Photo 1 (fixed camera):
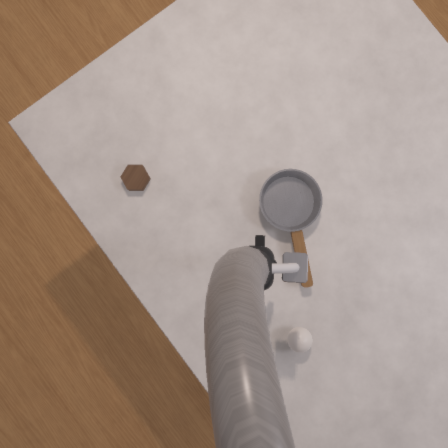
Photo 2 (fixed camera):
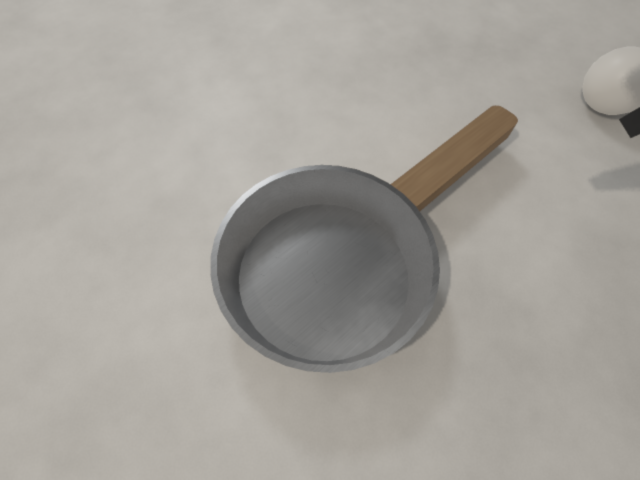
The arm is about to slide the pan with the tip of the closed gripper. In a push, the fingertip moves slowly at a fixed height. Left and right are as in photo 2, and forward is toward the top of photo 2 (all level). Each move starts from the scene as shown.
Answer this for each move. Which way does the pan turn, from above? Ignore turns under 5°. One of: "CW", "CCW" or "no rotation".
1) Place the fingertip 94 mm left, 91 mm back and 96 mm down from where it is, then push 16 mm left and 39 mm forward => no rotation
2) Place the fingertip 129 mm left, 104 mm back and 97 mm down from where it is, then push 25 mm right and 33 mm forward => CCW
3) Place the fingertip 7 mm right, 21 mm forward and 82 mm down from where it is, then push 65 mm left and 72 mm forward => CCW
